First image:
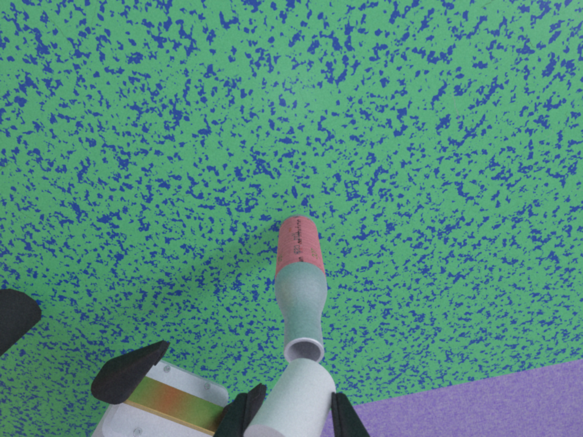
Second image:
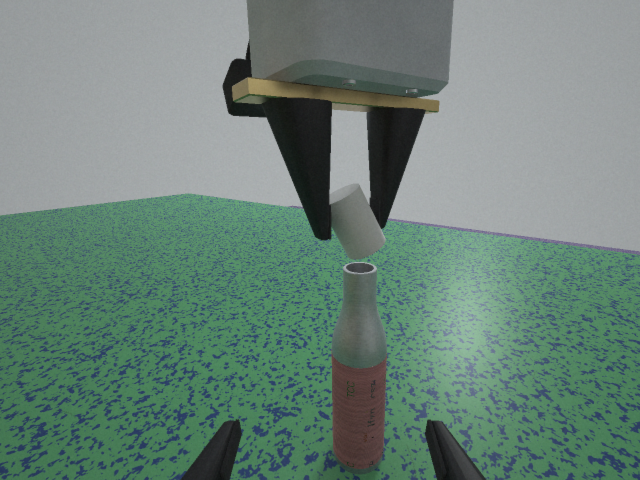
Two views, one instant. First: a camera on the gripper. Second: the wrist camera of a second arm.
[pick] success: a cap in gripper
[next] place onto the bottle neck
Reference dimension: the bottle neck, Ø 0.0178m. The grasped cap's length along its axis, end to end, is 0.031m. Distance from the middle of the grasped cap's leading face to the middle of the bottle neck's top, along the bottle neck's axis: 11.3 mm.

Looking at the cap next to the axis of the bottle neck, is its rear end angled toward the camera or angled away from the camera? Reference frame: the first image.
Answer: Toward
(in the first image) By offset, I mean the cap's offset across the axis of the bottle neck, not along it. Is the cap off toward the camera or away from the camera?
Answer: away from the camera
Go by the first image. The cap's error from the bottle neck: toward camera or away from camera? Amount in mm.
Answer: Away from camera, 2.6 mm.
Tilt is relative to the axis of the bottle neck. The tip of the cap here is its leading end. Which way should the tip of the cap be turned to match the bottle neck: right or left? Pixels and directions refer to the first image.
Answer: Left
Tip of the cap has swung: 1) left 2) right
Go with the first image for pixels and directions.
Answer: 2
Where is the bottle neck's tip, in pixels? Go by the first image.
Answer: [303, 353]
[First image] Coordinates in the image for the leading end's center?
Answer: [310, 381]
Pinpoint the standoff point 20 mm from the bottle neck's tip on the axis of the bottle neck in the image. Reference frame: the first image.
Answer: [306, 399]
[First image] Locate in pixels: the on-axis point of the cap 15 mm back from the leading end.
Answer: [294, 412]
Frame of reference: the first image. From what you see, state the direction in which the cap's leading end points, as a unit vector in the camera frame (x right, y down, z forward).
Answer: [0.42, -0.21, 0.88]
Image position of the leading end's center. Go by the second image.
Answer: [366, 247]
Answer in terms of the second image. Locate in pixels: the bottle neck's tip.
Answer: [359, 267]
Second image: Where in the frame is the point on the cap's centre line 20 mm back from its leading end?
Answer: [349, 214]
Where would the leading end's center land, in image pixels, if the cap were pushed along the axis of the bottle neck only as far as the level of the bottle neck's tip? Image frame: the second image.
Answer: [366, 268]
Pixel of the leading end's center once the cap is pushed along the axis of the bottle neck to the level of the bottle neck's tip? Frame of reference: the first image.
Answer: [308, 357]
